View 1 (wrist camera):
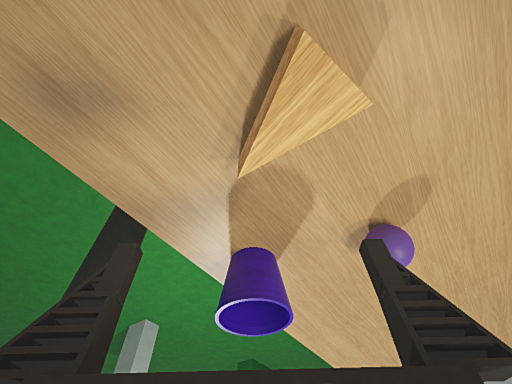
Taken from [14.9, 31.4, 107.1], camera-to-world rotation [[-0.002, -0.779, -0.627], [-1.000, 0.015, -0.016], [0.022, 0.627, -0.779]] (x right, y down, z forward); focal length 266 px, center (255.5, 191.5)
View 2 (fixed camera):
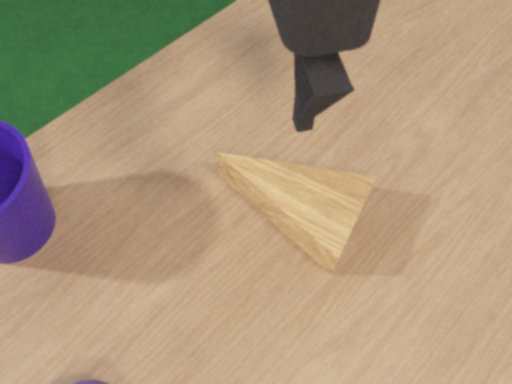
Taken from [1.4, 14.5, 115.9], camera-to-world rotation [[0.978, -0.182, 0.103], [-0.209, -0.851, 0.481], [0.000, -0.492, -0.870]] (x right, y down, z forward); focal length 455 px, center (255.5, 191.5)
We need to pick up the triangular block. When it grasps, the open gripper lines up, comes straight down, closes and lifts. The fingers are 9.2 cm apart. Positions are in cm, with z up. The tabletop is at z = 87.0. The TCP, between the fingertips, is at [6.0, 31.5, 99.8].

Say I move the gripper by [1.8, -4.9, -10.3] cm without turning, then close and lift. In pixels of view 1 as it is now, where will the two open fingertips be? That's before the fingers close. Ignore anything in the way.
[254, 110] and [388, 109]

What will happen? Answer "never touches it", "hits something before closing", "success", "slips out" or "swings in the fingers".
success

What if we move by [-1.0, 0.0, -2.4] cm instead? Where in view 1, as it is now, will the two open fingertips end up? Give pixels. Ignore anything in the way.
[161, 224] and [340, 221]

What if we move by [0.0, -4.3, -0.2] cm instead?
[245, 243] and [458, 240]

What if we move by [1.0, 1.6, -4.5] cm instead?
[133, 167] and [307, 165]
